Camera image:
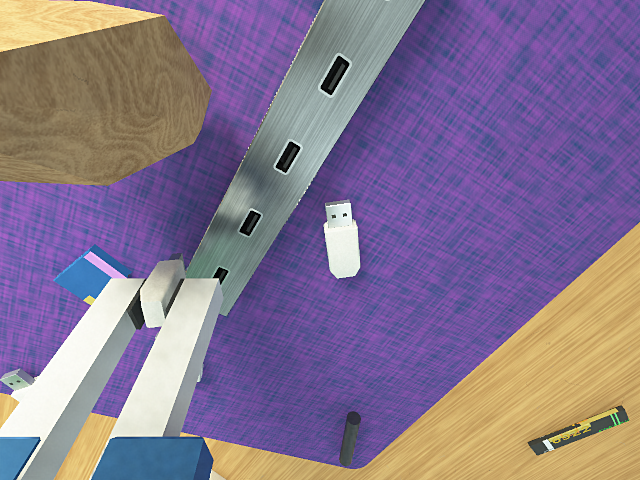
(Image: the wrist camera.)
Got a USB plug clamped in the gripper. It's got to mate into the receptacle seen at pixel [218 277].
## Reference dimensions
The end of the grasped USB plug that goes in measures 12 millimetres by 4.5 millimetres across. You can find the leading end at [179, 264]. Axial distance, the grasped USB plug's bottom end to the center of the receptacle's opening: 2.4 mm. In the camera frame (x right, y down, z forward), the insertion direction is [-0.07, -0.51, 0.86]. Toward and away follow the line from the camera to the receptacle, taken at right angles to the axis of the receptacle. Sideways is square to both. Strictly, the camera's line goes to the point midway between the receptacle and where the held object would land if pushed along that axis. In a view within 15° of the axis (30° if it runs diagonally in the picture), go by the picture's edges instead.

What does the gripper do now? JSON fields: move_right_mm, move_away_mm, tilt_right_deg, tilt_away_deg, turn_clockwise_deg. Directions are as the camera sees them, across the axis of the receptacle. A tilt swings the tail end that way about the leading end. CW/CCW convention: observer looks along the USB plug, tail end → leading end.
{"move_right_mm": 19.1, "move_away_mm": 1.6, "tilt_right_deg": -1, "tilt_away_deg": 11, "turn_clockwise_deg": 32}
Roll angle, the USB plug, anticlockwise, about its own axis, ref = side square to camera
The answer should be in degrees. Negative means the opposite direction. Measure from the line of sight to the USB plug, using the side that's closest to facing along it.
+33
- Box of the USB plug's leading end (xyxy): [172, 252, 186, 276]
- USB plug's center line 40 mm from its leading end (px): [155, 311]
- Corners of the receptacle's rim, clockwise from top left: [218, 266], [229, 270], [218, 288], [208, 284]
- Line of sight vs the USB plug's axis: 28°
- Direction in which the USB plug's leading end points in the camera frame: [-0.17, -0.35, 0.92]
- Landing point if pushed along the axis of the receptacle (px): [180, 261]
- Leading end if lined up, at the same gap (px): [217, 280]
